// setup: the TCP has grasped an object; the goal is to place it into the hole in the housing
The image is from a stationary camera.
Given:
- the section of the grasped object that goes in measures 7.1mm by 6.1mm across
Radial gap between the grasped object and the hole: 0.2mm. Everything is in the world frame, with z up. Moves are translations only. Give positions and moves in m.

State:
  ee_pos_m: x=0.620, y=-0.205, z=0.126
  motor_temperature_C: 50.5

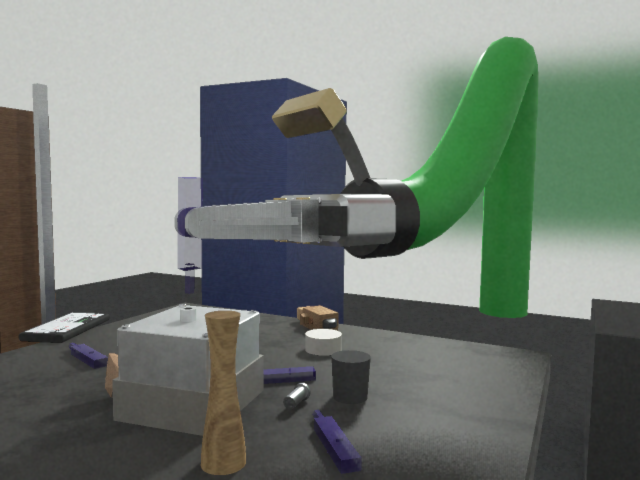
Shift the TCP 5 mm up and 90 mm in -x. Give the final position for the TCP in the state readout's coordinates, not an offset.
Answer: x=0.530, y=-0.205, z=0.131
